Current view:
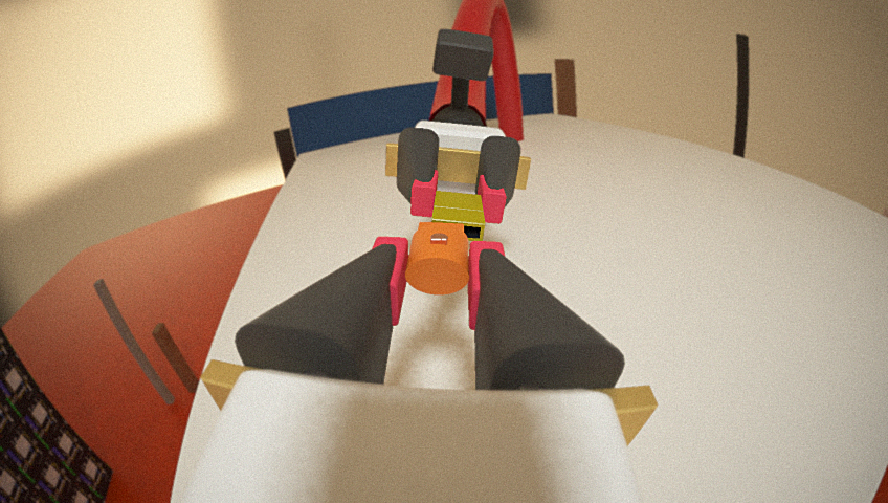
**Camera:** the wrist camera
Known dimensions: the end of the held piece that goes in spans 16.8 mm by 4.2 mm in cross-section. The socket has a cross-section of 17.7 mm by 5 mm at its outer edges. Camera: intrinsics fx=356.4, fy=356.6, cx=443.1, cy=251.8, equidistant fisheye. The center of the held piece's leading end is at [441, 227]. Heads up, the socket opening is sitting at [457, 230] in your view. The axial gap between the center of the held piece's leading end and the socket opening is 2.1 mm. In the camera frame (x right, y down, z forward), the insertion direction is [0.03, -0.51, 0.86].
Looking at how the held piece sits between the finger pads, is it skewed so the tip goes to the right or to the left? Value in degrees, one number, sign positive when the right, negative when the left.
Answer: 0
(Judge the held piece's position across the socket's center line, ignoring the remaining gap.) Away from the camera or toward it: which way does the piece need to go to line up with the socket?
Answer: away
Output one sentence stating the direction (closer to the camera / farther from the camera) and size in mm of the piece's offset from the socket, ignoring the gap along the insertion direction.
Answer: The piece is 2.2 mm closer to the camera.
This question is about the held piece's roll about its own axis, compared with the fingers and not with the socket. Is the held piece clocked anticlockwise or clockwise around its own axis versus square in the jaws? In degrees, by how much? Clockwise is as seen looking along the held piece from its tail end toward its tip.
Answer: 0 deg
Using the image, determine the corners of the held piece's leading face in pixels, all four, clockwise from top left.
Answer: [420, 221], [462, 223], [461, 233], [420, 231]
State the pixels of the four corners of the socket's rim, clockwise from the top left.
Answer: [435, 223], [480, 227], [479, 238], [434, 234]
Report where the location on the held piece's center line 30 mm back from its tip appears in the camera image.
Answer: [437, 270]
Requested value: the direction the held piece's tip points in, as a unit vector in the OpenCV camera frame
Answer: [0.03, -0.51, 0.86]
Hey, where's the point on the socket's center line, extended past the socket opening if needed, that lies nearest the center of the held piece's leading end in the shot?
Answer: [457, 233]
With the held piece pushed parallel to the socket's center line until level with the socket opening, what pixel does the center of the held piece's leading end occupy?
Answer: [441, 225]
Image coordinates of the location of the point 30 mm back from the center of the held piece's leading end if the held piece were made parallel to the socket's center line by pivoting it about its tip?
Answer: [437, 270]
